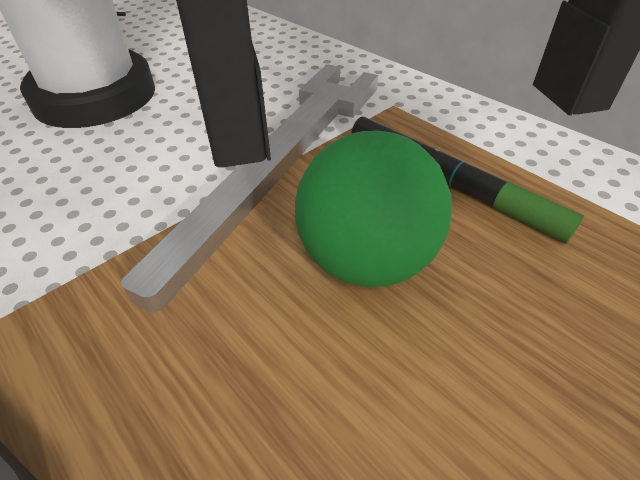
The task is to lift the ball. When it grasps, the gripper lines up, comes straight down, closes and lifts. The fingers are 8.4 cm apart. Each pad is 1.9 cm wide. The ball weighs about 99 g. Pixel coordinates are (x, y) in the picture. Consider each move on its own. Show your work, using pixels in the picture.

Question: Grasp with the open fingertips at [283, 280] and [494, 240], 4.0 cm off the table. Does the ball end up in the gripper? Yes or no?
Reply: Way in: clear.
The fingers overlap it by 1.6 cm from their tips.
They meet a corner or a slope.
That's too steep for friction to hold.
Answer: No

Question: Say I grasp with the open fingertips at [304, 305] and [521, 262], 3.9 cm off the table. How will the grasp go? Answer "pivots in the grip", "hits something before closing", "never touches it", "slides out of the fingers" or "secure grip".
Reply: Way in: clear.
Between the pads: nothing. They close 0.4 cm to the side of it.
Answer: never touches it

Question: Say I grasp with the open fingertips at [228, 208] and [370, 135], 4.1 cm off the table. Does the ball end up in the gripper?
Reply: Way in: clear.
The fingers overlap it by 1.5 cm from their tips.
They only catch its edge, so the first finger pushes it aside.
Answer: No
